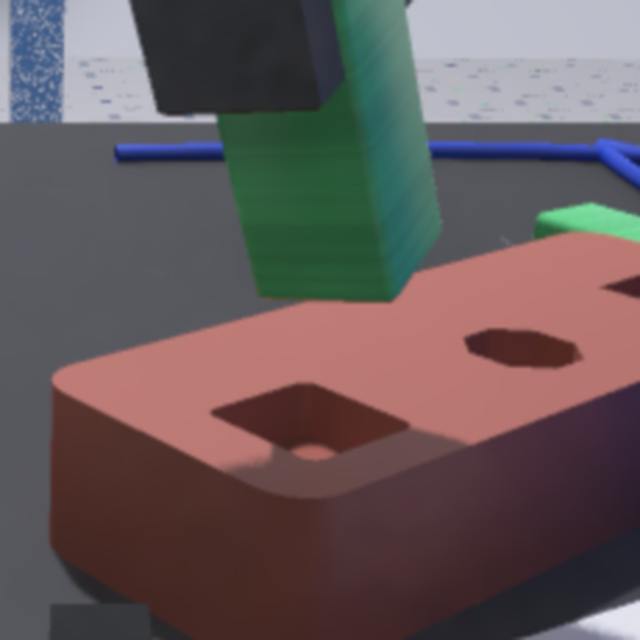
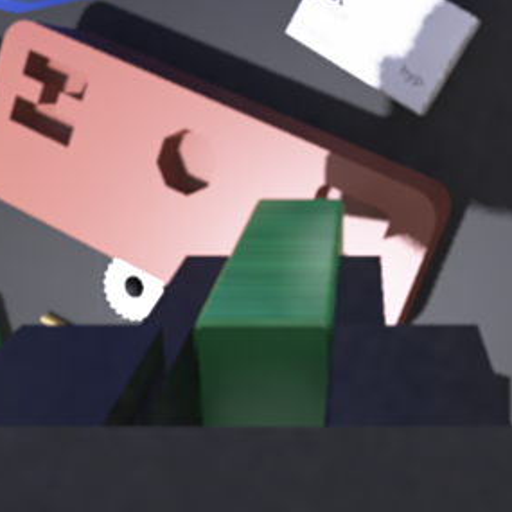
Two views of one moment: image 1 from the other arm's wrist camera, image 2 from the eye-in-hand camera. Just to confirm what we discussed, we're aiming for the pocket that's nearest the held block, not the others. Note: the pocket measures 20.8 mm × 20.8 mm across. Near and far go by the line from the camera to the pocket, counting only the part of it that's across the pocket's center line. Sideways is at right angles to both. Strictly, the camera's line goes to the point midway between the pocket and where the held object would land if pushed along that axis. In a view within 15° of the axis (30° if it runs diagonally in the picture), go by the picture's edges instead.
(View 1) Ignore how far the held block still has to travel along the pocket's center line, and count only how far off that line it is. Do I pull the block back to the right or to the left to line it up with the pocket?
left
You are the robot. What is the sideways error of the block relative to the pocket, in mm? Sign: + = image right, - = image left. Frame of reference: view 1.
+3.6 mm
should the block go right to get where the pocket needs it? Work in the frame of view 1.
no
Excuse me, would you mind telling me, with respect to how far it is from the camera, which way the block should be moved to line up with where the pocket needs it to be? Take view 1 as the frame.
Nearer the camera
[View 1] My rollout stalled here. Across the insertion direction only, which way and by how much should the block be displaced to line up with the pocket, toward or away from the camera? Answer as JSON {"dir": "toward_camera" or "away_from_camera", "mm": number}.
{"dir": "toward_camera", "mm": 1.6}
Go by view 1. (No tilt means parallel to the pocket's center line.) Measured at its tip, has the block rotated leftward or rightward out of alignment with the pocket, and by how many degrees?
Rightward, 14.5°
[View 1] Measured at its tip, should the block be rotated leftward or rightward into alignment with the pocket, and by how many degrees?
Leftward, 14.5°
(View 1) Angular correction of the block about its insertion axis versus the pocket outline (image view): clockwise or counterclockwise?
clockwise
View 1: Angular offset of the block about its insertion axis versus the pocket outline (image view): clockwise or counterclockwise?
counterclockwise
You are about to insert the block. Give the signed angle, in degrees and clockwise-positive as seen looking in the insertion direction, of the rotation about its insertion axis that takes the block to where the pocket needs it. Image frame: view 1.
+20.3°
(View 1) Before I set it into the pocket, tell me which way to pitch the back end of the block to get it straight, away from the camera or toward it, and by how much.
Away from the camera by 11.7°
